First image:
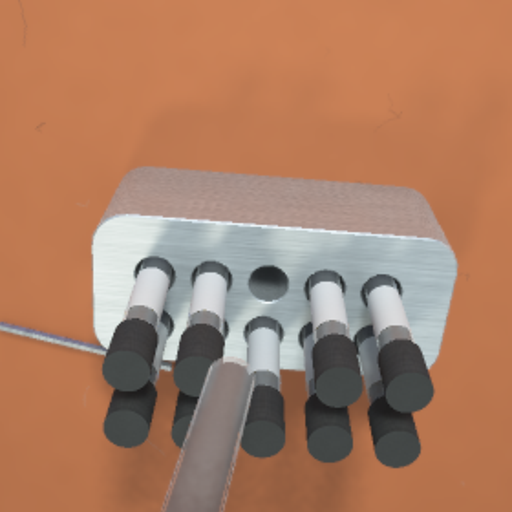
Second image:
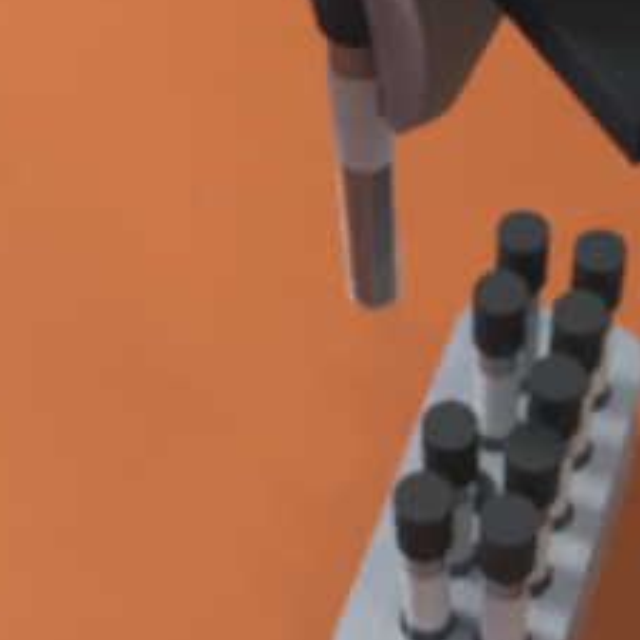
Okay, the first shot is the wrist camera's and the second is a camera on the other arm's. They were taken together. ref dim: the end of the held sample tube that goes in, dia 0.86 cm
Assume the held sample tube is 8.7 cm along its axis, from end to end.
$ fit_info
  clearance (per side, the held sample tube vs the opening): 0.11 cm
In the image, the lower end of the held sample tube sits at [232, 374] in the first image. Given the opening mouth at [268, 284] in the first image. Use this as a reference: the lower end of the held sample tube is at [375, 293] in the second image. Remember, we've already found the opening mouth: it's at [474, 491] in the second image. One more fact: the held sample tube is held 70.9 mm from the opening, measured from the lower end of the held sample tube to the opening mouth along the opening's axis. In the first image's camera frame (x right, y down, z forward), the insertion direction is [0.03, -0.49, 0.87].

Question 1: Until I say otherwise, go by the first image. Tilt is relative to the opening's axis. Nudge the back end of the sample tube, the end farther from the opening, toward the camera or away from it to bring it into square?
Toward the camera

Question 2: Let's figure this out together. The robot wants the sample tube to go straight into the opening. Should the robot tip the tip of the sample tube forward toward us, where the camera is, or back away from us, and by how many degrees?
Back away from us, 3 degrees.

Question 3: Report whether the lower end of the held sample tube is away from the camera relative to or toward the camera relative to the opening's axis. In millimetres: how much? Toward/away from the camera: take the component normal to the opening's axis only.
toward, 15.7 mm

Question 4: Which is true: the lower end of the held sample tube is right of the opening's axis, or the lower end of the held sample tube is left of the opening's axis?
left

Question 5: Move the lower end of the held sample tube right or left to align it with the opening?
right

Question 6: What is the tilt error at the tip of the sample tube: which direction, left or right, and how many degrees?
Right, 7°
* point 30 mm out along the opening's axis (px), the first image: [268, 339]
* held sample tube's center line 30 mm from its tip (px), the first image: [198, 489]
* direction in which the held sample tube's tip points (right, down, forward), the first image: [0.15, -0.52, 0.84]
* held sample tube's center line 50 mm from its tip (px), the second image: [362, 119]
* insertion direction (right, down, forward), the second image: [-0.04, 0.55, 0.83]
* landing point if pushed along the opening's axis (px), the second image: [390, 503]
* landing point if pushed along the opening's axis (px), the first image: [243, 228]

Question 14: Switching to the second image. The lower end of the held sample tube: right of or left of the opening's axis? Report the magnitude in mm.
left, 17.1 mm

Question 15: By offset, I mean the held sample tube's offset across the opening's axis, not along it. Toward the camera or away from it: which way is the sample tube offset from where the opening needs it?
Toward

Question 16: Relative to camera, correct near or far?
Far
